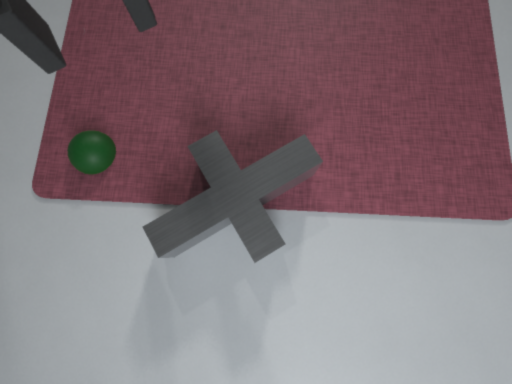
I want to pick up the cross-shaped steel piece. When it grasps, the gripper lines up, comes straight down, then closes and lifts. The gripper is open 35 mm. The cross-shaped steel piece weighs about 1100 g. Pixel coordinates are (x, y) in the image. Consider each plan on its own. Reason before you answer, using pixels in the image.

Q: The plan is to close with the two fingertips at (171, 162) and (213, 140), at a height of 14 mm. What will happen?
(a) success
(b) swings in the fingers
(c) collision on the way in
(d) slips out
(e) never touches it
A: Way in: a finger hits the cross-shaped steel piece at (219, 143).
Answer: c

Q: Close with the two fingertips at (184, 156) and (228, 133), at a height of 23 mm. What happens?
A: Way in: clear.
The fingers overlap it by 11 mm from their tips.
Width at the pads: 22 mm
Once gripped, the pads press on it head-on.
Weight: about 1100 g
Center of mass: (236, 198), 40 mm horizontally from the middle of where it's gripped
That's more twist than the pads can resist.
Answer: It swings in the fingers, since they grip too far from its center of mass.
